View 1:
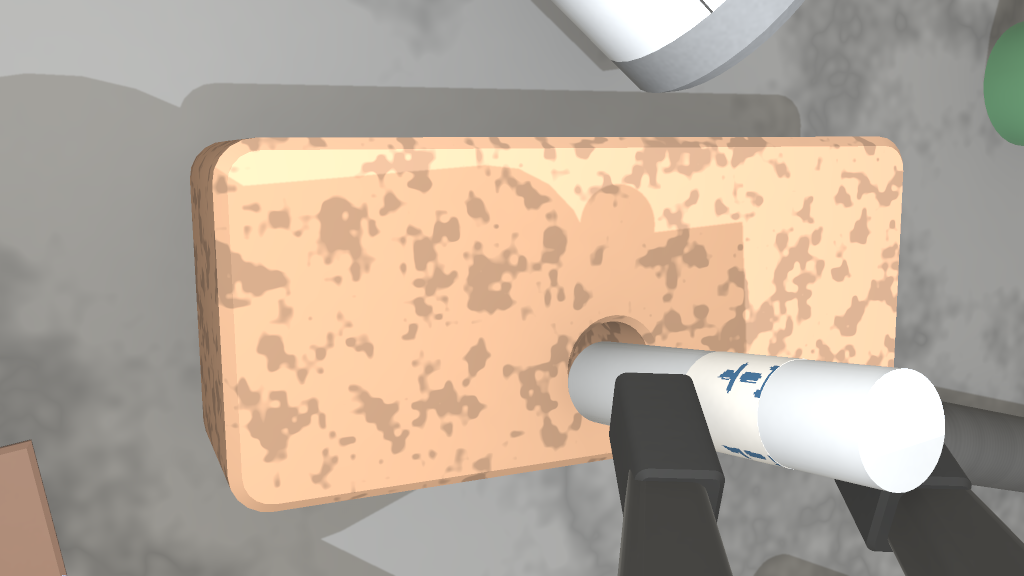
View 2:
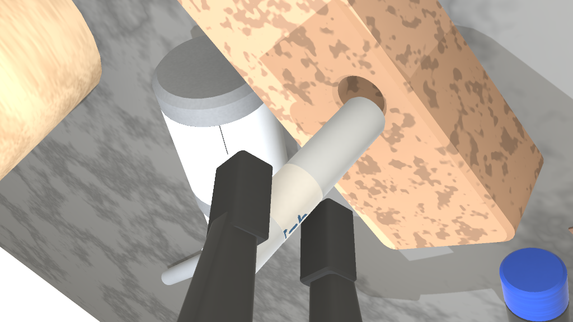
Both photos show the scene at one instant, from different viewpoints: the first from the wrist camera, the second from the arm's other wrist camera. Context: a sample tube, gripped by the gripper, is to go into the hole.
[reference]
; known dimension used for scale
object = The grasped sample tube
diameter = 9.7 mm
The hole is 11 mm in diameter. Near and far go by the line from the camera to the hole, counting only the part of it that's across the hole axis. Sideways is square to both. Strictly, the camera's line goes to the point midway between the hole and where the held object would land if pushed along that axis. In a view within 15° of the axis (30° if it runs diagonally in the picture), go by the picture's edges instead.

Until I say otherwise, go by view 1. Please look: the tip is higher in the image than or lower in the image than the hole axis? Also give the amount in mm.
lower, 2.3 mm
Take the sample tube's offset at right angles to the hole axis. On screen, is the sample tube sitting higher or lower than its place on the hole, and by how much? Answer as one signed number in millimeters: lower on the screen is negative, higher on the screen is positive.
-2.3 mm
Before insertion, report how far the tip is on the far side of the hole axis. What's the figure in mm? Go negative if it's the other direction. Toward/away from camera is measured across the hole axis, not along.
-2.2
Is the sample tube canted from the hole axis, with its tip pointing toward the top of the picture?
no
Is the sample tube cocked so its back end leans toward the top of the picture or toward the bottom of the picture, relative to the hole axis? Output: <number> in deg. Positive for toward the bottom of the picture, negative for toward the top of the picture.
-8
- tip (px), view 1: (599, 381)
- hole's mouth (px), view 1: (614, 366)
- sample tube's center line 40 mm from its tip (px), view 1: (857, 423)
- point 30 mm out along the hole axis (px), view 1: (773, 430)
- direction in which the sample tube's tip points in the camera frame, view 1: [-0.45, 0.00, 0.89]
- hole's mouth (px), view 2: (358, 99)
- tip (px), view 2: (367, 113)
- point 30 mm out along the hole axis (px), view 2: (283, 198)
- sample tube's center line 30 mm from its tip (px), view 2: (276, 210)
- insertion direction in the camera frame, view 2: [0.52, -0.66, 0.54]
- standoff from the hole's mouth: 1.6 mm
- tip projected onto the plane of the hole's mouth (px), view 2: (370, 109)
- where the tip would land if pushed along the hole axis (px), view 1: (592, 378)
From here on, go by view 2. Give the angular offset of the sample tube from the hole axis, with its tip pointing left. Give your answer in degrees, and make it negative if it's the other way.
-6
